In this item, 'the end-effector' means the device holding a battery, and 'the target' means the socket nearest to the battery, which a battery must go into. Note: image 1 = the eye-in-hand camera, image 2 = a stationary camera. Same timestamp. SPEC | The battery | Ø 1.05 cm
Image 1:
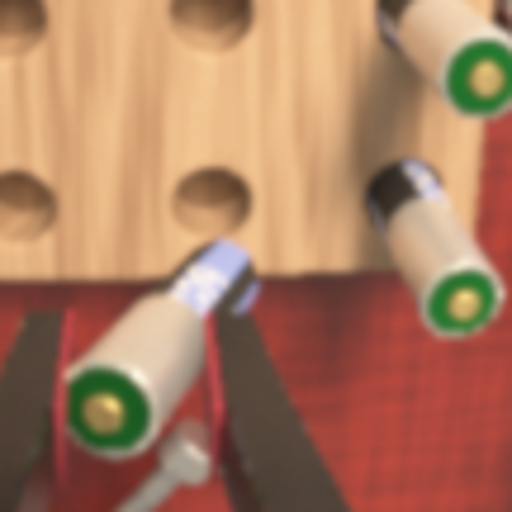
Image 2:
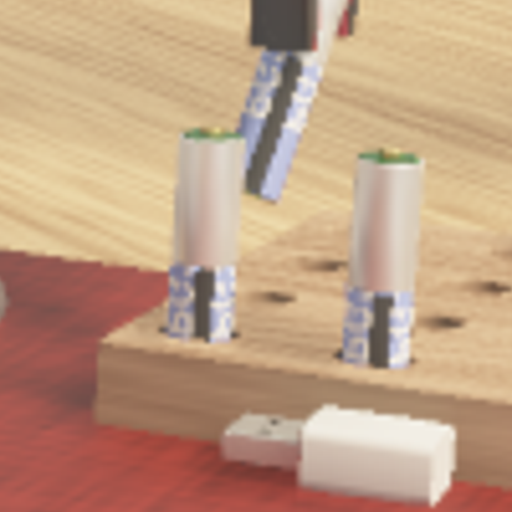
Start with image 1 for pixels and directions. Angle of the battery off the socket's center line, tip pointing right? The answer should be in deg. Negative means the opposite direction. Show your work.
Tip at x=220, y=276
30 mm back along its center line: x=150, y=358
If it were straight, that would be at x=239, y=404
The difference has a component of 80.3 px left
At about 9.21 px/mm, that's 80.3 / 9.21 = 8.7 mm
Its rear end leans asin(8.7 / 30) = 17° that way, so its tip points right
=> +17
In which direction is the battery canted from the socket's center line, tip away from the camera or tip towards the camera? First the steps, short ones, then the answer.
Tip at x=220, y=276
30 mm back along its center line: x=150, y=358
If it were straight, that would be at x=239, y=404
The difference has a component of 47.5 px towards the camera
At about 7.54 px/mm, that's 47.5 / 7.54 = 6.3 mm
Its rear end leans asin(6.3 / 30) = 12° that way, so its tip points away from the camera
=> Away
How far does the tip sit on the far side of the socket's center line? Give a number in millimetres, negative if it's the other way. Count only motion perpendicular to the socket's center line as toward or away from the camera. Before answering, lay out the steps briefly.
Image 1: tip at x=220, y=276, socket at x=212, y=205
Image 2: tip at x=247, y=194, socket at x=257, y=295
Let g be the gap along the axis, d the offset away from image 1's camera, and s the offset to the right in image 1
s ≈ -0.4 mm
In image 1 it looks 9.6 mm out along the axis: 0.42 g + 0.91 d = 9.6
In image 2 it looks 16.5 mm out along the axis: 0.97 g + 0.04 d - 0.23 s = 16.5
Solving: g = 16.8 mm, d = 2.8 mm
=> +2.8
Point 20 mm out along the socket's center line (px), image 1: x=222, y=268
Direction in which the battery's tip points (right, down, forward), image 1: [0.32, -0.10, 0.94]
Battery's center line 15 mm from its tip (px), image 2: x=276, y=108
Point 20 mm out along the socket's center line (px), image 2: x=265, y=177
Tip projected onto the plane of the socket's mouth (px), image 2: x=240, y=293
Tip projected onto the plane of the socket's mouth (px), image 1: x=212, y=224
